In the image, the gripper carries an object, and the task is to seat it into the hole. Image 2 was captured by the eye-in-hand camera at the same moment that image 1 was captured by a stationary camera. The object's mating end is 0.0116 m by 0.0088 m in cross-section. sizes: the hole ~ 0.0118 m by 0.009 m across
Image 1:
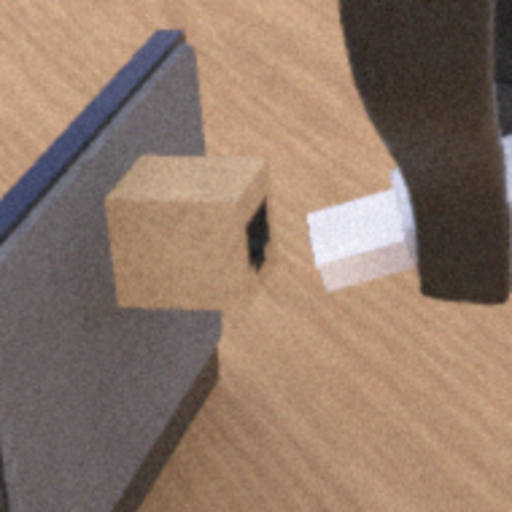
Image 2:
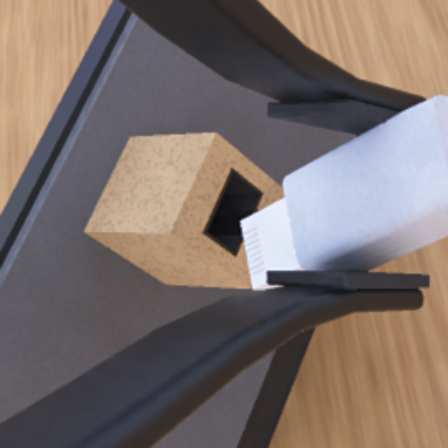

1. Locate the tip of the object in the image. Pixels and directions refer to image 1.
x=316, y=253
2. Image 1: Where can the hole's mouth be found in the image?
x=257, y=233
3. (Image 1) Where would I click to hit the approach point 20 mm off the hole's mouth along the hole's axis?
x=375, y=236
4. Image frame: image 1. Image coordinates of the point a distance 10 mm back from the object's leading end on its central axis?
x=375, y=236
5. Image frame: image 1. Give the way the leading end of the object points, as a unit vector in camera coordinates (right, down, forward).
[-0.95, 0.26, 0.15]
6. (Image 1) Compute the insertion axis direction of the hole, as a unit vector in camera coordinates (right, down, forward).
[-0.96, -0.05, 0.28]
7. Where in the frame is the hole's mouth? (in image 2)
x=233, y=212
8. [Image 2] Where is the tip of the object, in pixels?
x=262, y=257
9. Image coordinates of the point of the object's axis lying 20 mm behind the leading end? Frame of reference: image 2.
x=342, y=217
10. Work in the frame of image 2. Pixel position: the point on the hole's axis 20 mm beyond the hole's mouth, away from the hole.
x=318, y=212
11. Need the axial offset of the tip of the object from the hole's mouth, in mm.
12.2
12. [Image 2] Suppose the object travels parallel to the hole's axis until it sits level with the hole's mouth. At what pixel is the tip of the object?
x=211, y=255
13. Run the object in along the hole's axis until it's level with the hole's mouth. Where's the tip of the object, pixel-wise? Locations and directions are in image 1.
x=243, y=251
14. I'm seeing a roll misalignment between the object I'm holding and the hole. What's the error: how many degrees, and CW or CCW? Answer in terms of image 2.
25° CCW
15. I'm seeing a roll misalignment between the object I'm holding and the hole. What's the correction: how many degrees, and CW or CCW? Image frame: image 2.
25° CW
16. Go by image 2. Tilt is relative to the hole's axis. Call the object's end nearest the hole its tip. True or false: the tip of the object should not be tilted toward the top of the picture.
False
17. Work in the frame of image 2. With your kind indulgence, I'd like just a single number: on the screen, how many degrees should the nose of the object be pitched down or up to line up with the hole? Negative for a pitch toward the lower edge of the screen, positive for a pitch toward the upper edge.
+19°
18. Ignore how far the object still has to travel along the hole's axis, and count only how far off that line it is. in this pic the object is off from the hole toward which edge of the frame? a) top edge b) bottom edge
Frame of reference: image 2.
b
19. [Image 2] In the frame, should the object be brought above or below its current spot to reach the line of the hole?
Above
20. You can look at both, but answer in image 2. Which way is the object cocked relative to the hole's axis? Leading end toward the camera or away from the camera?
Away
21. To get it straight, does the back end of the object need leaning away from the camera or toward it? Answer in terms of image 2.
Away from the camera
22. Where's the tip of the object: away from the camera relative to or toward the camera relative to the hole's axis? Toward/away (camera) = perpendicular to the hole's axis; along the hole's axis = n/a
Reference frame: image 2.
Toward
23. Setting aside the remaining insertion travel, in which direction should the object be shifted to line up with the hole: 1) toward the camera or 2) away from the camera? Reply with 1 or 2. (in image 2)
2
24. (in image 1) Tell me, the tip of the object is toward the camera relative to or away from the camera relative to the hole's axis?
Toward
